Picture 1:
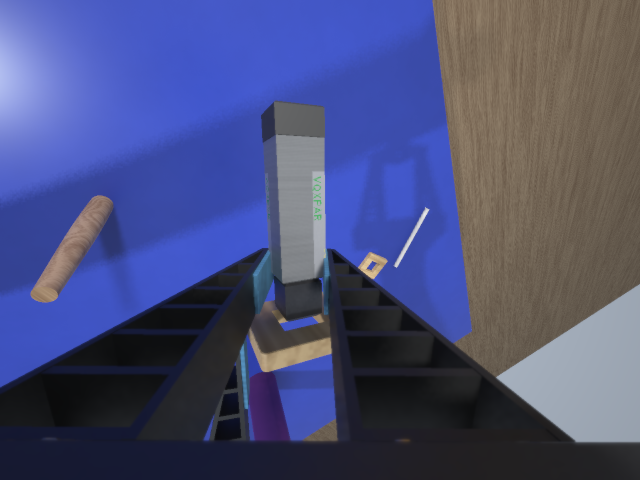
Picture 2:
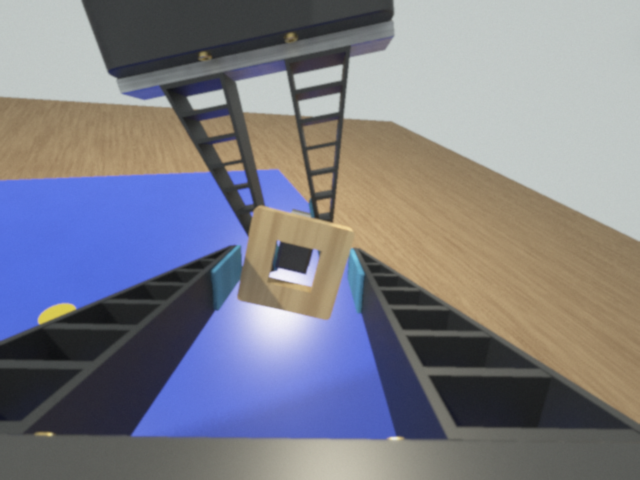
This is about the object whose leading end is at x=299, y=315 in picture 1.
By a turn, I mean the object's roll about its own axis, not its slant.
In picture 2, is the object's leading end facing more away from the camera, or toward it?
Away
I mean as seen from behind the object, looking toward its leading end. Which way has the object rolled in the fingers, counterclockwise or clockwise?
Clockwise
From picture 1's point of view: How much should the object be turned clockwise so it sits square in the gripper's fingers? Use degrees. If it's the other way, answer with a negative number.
13
